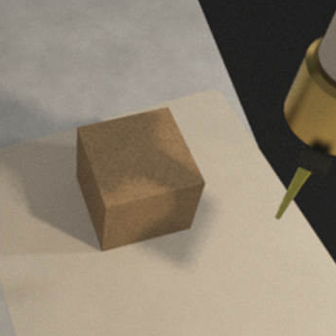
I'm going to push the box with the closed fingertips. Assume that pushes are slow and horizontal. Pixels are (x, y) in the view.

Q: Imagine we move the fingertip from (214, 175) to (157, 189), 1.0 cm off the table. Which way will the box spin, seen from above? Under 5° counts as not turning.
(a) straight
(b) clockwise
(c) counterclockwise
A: a
